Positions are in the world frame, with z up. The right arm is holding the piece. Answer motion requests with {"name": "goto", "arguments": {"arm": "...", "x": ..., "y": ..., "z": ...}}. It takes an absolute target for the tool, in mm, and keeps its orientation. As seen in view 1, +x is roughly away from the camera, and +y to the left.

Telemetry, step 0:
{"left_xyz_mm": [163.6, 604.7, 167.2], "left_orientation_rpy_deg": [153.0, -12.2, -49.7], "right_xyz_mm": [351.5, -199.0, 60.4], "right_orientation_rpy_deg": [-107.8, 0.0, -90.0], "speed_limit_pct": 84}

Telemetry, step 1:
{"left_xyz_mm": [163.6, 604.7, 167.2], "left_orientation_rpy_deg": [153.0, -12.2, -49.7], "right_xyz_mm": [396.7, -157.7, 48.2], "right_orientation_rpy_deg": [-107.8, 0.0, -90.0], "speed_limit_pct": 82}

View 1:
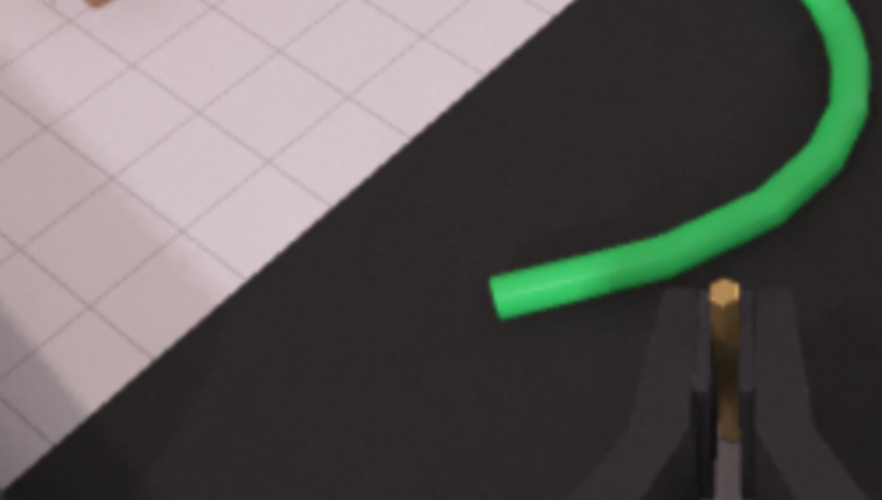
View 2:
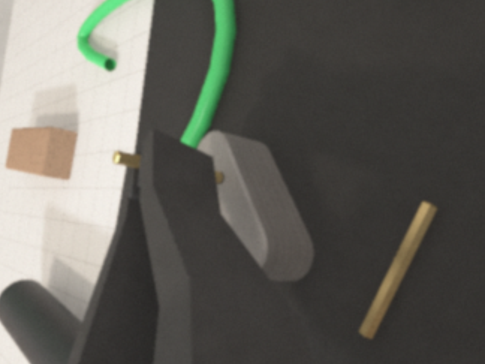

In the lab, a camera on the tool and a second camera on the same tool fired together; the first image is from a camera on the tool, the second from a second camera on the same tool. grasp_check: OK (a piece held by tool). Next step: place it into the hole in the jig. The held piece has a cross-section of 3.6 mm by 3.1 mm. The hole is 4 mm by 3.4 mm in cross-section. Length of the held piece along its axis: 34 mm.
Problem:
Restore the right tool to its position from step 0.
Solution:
{"name": "goto", "arguments": {"arm": "right", "x": 351.5, "y": -199.0, "z": 60.4}}
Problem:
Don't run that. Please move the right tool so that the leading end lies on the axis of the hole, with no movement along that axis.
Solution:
{"name": "goto", "arguments": {"arm": "right", "x": 396.6, "y": -157.7, "z": 48.2}}
